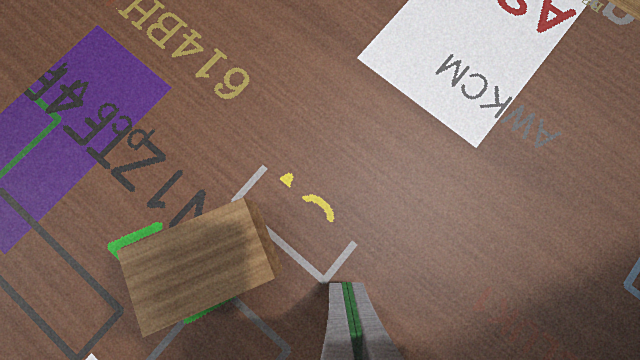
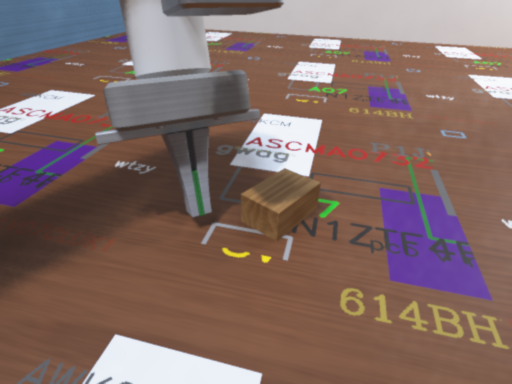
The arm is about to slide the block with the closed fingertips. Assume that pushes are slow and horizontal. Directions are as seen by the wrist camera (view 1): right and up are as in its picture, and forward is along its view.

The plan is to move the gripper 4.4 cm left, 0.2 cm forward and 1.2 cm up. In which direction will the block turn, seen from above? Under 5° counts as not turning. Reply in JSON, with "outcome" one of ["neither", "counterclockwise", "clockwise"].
{"outcome": "counterclockwise"}

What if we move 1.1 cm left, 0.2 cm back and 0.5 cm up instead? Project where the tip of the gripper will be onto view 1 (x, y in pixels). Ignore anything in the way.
(317, 289)

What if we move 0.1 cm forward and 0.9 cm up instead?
(345, 276)

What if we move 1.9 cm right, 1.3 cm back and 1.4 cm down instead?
(403, 357)

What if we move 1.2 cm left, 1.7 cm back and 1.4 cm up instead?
(314, 280)

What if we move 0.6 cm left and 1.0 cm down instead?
(331, 326)
